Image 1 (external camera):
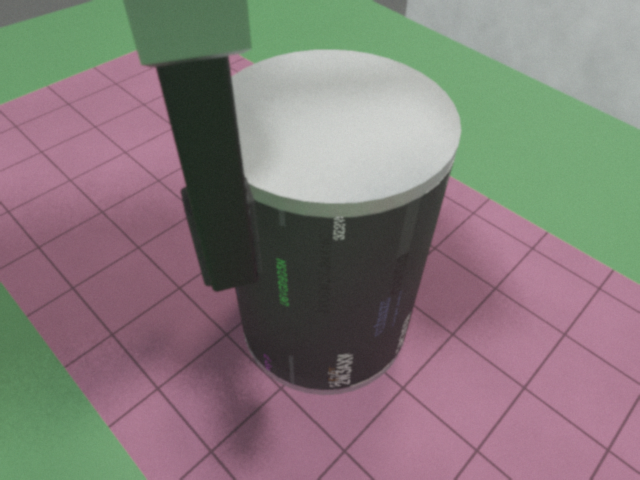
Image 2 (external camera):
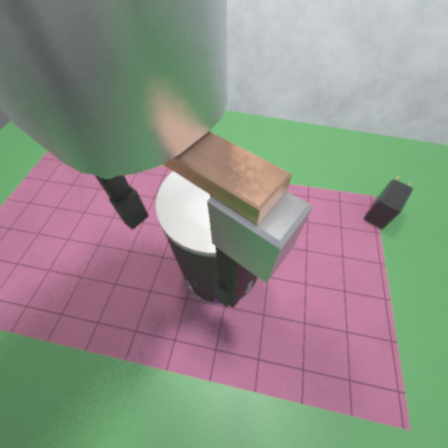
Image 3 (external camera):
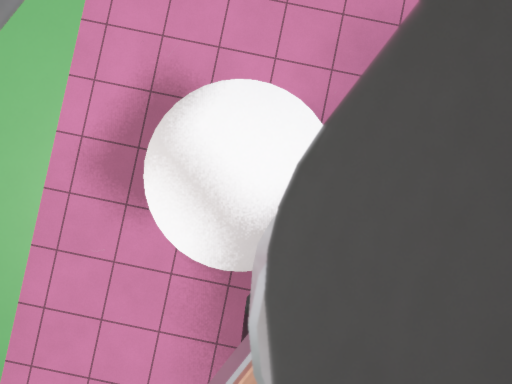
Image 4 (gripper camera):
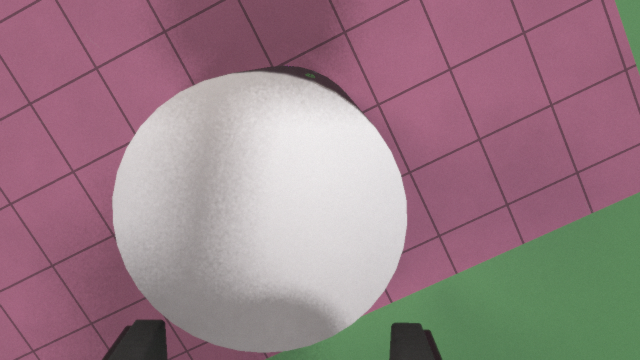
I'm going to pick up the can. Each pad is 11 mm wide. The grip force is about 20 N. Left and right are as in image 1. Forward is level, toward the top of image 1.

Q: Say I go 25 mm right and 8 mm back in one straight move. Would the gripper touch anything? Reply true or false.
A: true
